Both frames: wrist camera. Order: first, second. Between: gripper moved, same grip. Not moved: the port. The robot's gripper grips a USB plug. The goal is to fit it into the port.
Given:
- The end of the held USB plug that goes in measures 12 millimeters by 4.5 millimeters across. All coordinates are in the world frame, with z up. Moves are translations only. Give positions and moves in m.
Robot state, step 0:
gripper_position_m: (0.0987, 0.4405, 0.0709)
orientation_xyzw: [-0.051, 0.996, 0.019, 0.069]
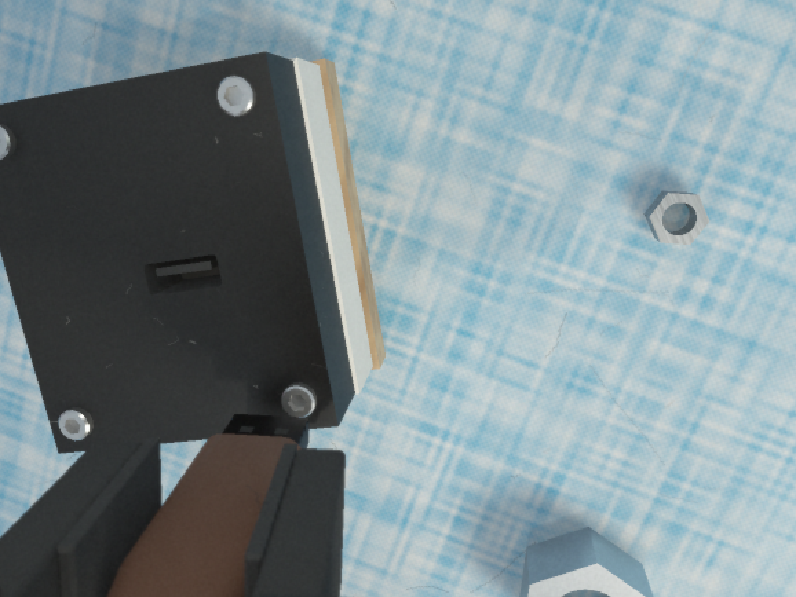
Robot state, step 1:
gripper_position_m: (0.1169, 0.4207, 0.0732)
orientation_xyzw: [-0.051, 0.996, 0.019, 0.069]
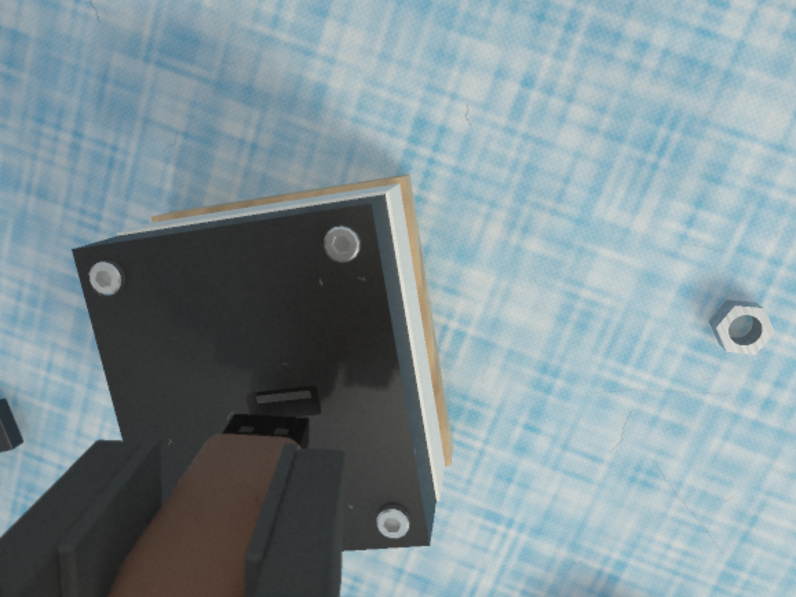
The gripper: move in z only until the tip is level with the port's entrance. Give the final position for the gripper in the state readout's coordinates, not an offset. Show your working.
Now at (0.1169, 0.4207, 0.0732)
Move by (0.0000, 0.0000, -0.0070)
x: 0.1169 + 0.0000 = 0.1169
y: 0.4207 + 0.0000 = 0.4207
z: 0.0732 - 0.0070 = 0.0662
Answer: (0.1169, 0.4207, 0.0662)
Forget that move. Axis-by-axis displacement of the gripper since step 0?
(0.0182, -0.0198, 0.0023)
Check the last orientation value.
[-0.051, 0.996, 0.019, 0.069]
